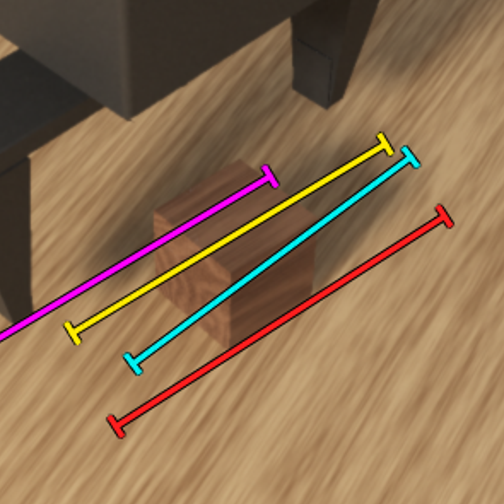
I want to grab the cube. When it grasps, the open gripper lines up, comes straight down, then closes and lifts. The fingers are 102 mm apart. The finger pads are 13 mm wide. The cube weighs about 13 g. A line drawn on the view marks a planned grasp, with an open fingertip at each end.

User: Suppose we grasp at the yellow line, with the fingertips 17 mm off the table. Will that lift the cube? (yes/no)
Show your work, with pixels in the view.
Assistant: Open fingertips: (72, 333) and (385, 144)
Way in: clear.
The fingers overlap it by 11 mm from their tips.
Width at the pads: 27 mm
Once gripped, the pads press on it head-on.
Weight: about 13 g
Center of mass: (234, 254), 3 mm horizontally from the middle of where it's gripped
The pads can hold that.
Answer: yes
